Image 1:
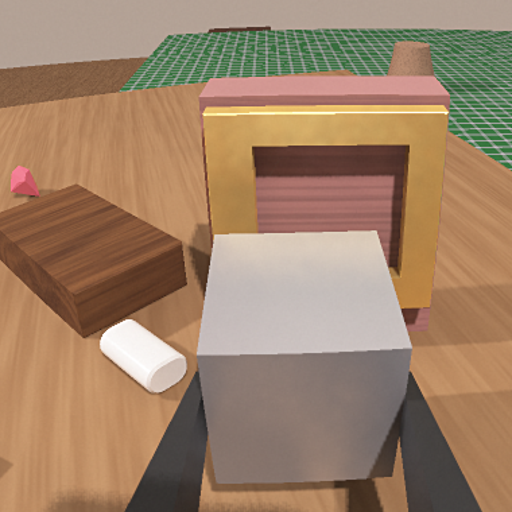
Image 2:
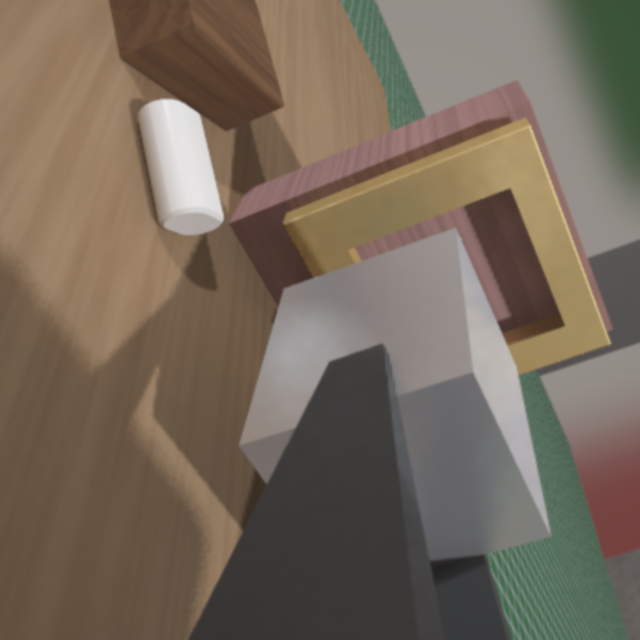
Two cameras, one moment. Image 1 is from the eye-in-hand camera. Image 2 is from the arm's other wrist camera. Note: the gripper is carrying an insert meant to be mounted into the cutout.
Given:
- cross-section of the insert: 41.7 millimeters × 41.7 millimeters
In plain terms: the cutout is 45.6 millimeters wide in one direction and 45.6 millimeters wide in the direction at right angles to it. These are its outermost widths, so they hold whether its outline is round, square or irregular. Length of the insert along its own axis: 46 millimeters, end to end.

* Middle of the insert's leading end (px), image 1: (296, 298)
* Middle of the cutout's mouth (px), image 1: (330, 216)
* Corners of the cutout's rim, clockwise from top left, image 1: (251, 146), (409, 144), (400, 278), (258, 280)
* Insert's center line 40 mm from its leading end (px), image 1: (303, 403)
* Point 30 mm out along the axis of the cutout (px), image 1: (335, 269)
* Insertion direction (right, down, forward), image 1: [0.00, -0.41, 0.91]
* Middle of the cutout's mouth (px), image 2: (459, 289)
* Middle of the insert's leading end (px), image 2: (403, 329)
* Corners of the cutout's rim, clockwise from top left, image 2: (348, 249), (510, 187), (565, 326), (414, 378)
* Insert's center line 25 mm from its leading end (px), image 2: (402, 405)
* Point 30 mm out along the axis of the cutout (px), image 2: (468, 356)
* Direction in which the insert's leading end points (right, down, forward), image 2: [0.00, -0.46, 0.89]
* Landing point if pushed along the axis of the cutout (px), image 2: (404, 273)
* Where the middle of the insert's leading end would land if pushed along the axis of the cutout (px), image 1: (297, 250)
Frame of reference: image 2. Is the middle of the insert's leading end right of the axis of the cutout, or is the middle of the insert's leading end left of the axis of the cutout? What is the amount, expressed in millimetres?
Left, 14.7 mm
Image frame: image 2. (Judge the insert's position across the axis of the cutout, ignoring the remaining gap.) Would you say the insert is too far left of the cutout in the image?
Yes
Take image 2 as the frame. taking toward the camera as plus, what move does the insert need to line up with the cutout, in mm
-5.8 mm
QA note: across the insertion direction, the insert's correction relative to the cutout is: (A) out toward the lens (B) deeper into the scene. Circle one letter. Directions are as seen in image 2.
B
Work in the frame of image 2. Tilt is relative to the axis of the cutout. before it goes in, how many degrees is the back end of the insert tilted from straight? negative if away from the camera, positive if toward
-3°
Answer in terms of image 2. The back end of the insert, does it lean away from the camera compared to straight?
Yes
